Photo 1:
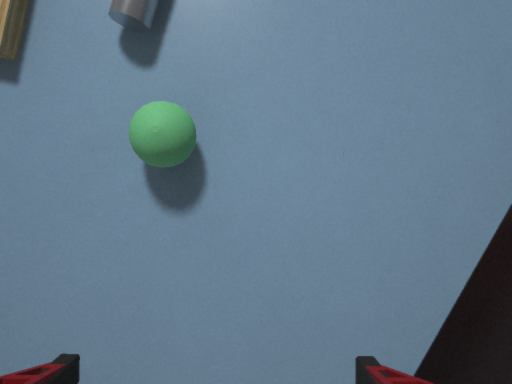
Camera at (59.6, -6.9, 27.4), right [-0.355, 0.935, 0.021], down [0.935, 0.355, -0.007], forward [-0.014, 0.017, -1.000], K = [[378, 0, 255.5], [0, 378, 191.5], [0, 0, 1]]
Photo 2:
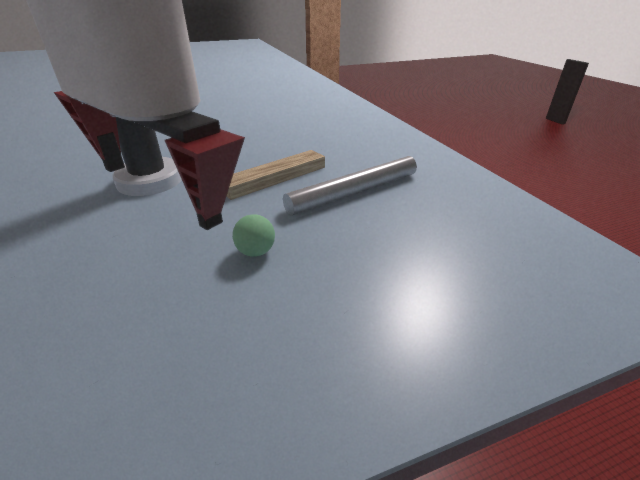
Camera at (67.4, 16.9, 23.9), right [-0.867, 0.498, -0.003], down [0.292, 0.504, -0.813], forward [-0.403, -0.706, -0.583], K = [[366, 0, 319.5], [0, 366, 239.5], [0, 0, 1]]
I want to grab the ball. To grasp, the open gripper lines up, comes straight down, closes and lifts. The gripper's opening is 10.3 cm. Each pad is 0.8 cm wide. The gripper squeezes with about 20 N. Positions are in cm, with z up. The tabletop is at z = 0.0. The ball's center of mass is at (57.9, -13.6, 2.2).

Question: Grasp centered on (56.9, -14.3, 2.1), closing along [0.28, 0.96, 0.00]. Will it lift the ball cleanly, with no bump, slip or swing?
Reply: Yes
